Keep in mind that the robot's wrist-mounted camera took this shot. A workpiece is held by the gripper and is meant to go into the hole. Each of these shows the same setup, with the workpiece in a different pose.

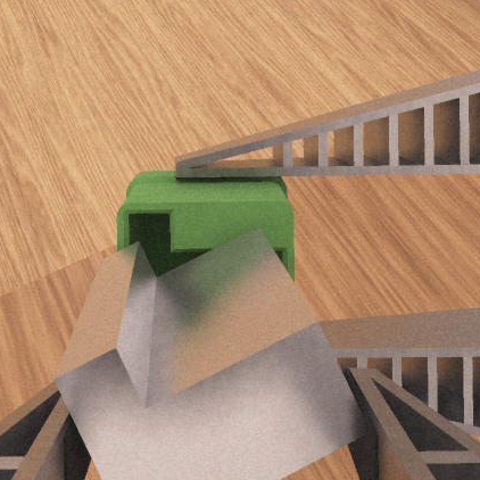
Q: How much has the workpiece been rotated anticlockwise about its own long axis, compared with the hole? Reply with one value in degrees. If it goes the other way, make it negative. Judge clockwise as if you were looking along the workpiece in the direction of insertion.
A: 25
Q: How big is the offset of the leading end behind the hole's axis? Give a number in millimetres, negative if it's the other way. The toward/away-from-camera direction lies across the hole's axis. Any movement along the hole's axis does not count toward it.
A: 0.0
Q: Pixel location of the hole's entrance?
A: x=206, y=290
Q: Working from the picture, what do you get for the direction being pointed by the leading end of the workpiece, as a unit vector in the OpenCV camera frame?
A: [-0.06, 0.02, 1.00]

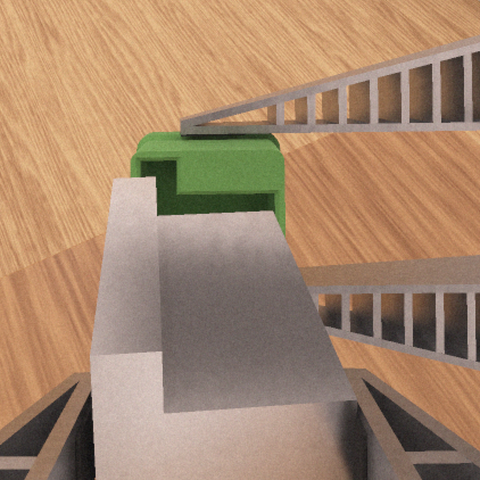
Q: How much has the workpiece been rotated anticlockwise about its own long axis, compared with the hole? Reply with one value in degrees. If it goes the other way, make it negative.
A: 0
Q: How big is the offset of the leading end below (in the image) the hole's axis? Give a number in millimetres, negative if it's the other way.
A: -1.5
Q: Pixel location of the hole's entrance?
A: x=208, y=227
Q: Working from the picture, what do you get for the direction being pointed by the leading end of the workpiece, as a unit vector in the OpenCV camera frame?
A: [-0.09, -0.20, 0.97]

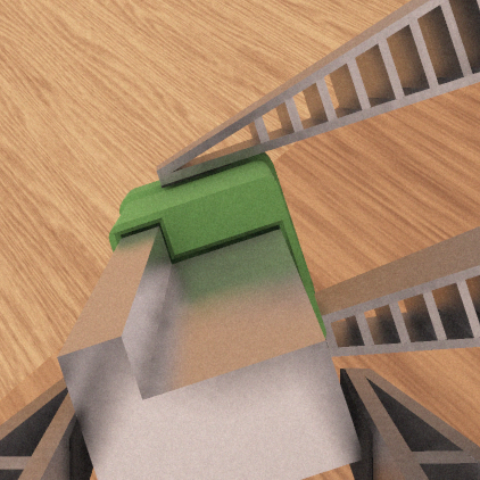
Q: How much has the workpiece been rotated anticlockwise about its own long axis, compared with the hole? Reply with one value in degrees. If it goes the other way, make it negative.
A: 0
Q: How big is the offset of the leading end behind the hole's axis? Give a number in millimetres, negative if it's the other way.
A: 0.1
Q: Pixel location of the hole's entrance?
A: x=217, y=285
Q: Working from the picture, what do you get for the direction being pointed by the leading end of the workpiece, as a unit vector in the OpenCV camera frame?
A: [0.00, -0.01, 1.00]

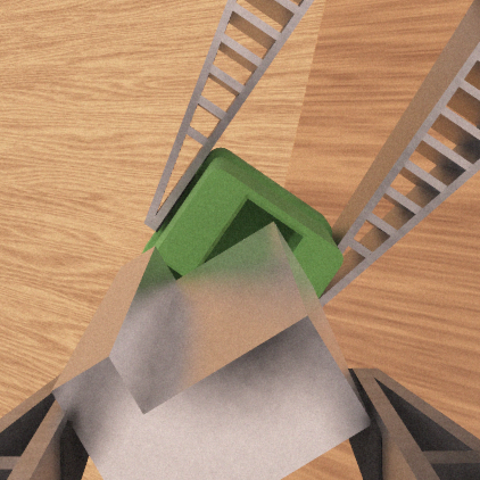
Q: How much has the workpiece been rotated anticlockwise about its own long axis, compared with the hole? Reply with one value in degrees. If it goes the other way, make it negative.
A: -24
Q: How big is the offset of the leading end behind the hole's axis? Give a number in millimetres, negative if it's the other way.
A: -1.7
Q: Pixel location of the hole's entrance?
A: x=236, y=275
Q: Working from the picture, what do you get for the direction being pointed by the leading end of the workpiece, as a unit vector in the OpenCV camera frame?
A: [0.02, 0.02, 1.00]

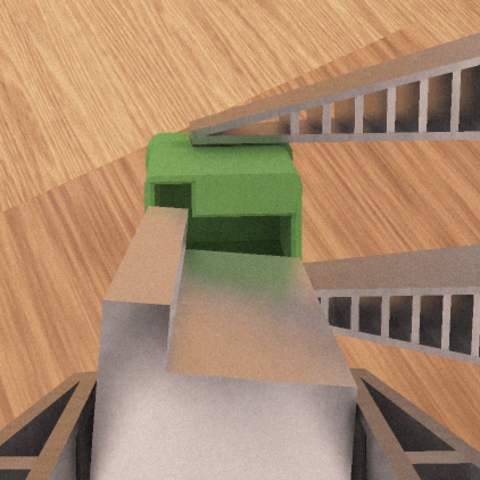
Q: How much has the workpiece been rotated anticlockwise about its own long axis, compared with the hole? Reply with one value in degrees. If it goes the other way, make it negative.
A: -5
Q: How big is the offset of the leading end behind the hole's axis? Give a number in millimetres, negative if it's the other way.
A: -1.0
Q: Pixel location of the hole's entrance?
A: x=224, y=249
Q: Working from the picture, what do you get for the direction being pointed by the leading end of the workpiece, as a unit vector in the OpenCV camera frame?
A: [0.00, 0.00, 1.00]

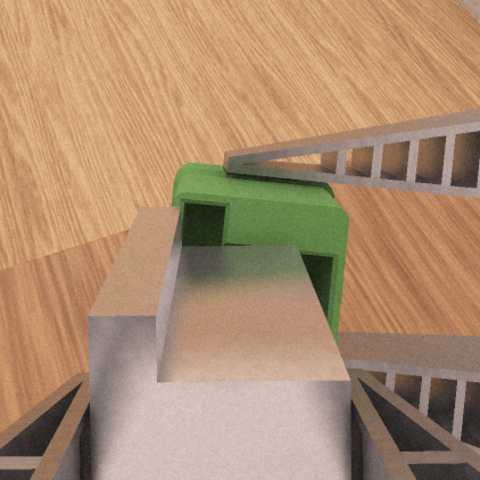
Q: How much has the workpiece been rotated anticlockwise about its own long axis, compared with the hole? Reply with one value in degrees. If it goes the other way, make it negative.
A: 7
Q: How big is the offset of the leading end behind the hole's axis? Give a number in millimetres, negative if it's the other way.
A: -2.6
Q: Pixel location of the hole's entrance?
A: x=253, y=287
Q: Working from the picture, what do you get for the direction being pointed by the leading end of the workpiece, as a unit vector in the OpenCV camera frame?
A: [0.01, -0.03, 1.00]

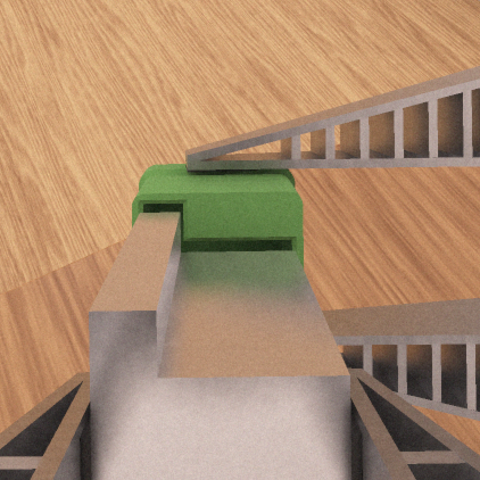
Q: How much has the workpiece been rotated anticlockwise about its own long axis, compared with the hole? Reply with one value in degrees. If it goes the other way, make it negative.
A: 0
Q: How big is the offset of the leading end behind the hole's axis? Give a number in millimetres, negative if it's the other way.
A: 0.0
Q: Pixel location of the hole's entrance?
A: x=218, y=278
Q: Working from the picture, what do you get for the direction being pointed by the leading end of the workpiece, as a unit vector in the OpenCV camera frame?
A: [0.00, 0.00, 1.00]

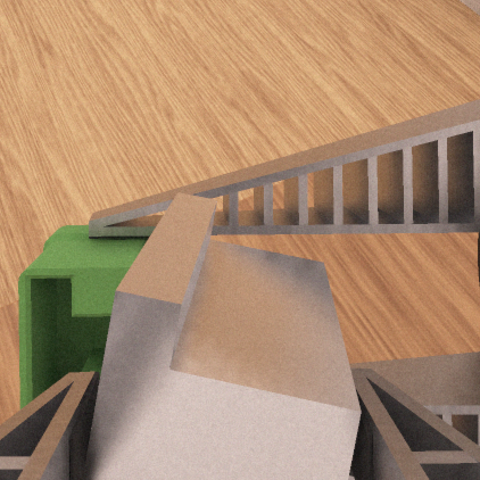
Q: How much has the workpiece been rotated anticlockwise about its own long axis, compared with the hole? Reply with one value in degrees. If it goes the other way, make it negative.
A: -11
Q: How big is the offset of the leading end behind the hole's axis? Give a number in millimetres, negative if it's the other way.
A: -23.1
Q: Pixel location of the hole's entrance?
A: x=106, y=355
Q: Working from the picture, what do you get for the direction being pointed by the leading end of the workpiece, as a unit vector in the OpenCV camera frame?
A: [0.08, -0.03, 1.00]
